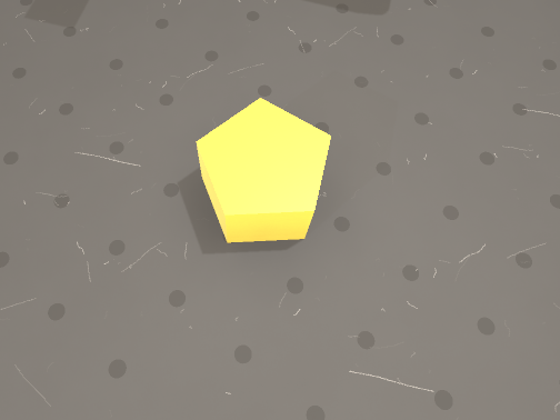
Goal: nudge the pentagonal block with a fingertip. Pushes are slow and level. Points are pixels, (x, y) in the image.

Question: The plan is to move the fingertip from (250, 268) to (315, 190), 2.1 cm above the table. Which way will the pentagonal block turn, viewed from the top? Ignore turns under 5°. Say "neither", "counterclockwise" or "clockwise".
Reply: counterclockwise
